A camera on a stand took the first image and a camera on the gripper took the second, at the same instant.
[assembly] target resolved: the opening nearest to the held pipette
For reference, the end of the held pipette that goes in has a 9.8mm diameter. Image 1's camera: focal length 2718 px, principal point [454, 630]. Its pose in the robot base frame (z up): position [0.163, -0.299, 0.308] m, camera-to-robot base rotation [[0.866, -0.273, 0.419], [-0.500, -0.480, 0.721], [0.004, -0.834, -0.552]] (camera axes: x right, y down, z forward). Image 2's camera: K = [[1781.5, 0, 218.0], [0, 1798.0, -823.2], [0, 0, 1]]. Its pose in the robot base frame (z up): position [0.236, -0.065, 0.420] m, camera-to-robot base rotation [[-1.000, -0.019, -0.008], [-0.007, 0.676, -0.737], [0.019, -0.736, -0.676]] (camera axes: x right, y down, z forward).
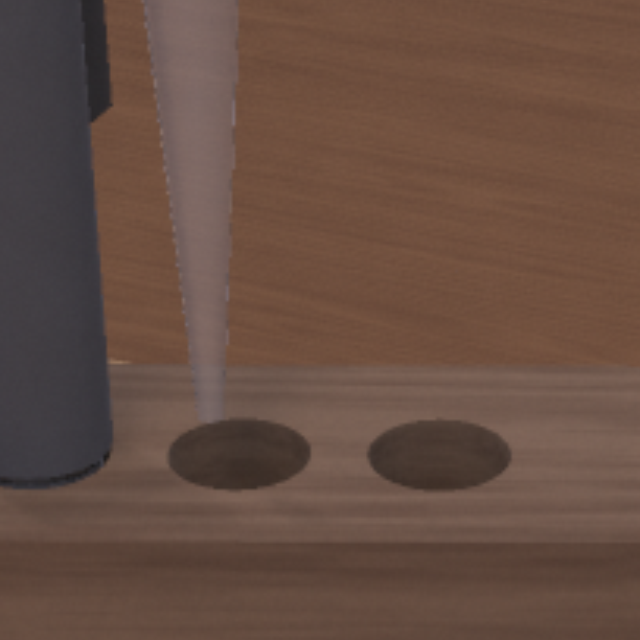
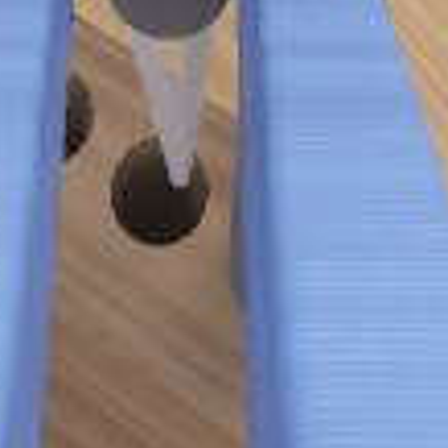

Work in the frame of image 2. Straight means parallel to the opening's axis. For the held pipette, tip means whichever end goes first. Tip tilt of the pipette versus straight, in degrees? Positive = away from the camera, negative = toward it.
+2°
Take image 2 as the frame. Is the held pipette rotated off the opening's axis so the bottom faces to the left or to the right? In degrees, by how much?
1° right
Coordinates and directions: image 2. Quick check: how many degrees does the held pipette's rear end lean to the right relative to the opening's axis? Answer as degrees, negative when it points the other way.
-1
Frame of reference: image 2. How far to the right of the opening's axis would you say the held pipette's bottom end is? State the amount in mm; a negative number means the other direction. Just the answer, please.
+2.2
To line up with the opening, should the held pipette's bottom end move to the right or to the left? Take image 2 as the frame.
Left
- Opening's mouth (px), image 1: [239, 453]
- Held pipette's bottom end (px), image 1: [211, 417]
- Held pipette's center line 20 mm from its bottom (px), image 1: [199, 164]
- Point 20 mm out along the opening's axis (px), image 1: [228, 211]
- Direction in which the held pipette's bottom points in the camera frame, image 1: [0.00, 0.86, 0.52]
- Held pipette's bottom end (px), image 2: [180, 177]
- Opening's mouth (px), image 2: [159, 190]
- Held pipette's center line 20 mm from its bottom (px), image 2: [176, 112]
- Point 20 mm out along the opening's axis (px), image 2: [159, 120]
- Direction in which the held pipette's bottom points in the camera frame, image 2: [0.00, 0.71, 0.70]
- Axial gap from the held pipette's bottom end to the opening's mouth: 3.9 mm
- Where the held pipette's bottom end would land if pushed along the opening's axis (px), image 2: [179, 189]
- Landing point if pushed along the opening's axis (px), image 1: [213, 461]
